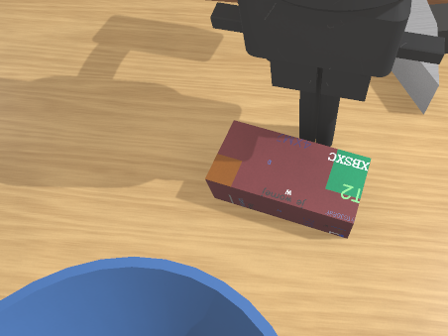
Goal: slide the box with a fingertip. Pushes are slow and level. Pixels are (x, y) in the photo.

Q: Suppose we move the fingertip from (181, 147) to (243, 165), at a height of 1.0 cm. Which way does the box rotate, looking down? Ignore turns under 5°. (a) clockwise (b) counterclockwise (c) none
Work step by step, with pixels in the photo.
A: In the photo, it goes mostly right.
The center of mass is at (290, 178).
The push's line passes through the center of mass.
Pushing right, through the center of mass, slides it with almost no turn.
Answer: c
